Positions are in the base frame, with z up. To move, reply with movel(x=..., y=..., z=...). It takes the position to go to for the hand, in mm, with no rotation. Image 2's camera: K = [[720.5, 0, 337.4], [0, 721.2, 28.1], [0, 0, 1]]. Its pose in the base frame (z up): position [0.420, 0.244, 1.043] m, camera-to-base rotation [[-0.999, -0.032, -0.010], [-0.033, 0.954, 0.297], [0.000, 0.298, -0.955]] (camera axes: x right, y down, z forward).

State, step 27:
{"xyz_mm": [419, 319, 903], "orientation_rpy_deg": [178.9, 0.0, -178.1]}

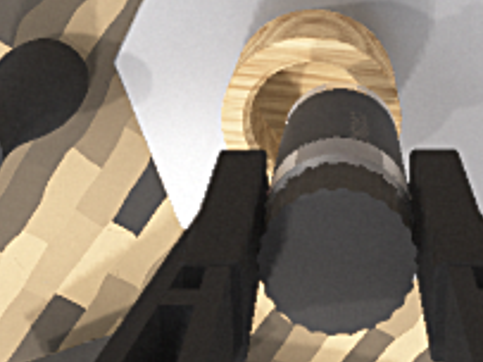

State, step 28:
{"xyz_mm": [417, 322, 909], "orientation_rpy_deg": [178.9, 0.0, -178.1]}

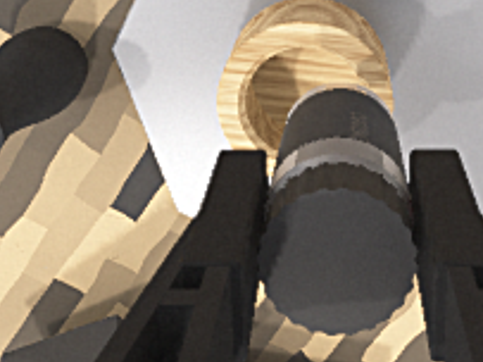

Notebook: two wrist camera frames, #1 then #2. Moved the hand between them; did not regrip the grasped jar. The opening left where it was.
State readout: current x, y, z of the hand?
[417, 322, 909]
